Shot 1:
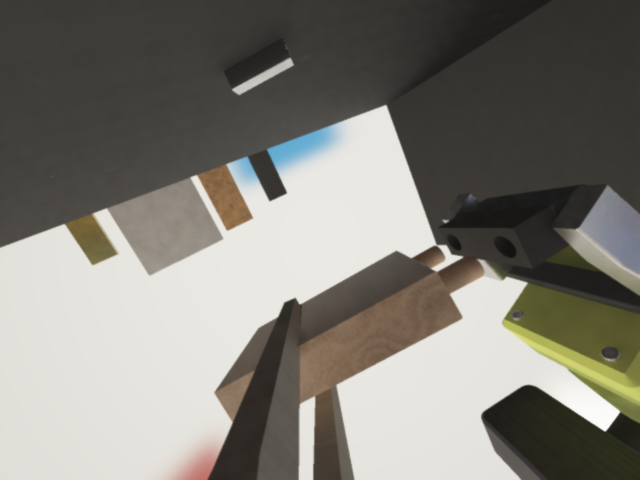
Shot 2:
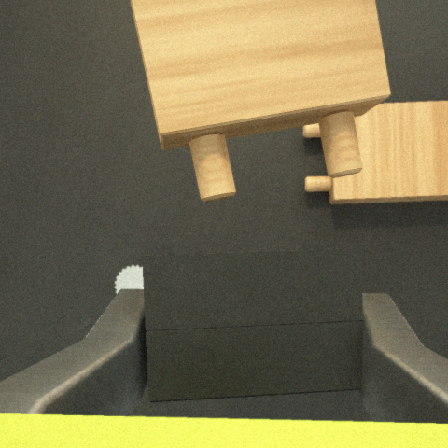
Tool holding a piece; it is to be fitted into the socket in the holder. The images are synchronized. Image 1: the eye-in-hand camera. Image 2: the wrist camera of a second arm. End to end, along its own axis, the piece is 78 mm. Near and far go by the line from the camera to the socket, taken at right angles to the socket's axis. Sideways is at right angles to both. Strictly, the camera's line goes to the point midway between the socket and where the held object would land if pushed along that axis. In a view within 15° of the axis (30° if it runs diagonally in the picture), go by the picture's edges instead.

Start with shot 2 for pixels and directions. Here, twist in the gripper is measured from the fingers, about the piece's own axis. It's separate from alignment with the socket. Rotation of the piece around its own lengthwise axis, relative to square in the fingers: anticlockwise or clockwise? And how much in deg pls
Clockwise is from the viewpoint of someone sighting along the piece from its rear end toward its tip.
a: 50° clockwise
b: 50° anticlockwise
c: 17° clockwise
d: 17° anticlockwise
d
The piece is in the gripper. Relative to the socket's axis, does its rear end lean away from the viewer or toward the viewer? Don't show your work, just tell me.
toward
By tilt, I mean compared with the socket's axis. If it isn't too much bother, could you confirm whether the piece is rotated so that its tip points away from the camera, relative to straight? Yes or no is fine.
Yes
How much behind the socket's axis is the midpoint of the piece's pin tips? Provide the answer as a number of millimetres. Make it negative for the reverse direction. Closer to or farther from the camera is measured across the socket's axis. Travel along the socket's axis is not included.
3.7
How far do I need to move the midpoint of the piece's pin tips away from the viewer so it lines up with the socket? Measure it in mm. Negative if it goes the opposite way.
-3.7
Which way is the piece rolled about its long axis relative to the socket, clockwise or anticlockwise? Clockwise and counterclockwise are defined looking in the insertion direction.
anticlockwise
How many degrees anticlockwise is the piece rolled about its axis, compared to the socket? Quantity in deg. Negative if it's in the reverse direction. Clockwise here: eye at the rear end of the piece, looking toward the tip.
3
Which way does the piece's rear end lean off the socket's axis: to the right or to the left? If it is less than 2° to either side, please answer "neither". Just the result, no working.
left
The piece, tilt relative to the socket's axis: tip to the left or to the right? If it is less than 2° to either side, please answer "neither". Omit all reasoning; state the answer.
right
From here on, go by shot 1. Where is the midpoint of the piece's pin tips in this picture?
[456, 257]
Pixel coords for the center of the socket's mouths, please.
[476, 244]
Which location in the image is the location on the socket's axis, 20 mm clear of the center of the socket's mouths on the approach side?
[428, 273]
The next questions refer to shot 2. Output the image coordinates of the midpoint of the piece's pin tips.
[283, 186]
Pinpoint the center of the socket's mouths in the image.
[250, 251]
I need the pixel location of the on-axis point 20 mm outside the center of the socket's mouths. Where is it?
[246, 144]
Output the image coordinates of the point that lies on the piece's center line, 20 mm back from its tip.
[263, 82]
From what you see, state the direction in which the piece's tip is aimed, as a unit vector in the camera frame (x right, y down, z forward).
[0.20, 0.98, 0.09]
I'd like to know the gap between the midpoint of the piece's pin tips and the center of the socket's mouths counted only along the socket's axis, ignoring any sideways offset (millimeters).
12.4
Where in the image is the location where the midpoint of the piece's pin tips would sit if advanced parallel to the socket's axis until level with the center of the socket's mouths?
[285, 250]
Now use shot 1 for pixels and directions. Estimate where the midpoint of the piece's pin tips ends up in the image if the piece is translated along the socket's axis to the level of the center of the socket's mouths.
[487, 238]
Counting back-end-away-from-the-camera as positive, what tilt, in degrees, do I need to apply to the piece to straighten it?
-9 degrees
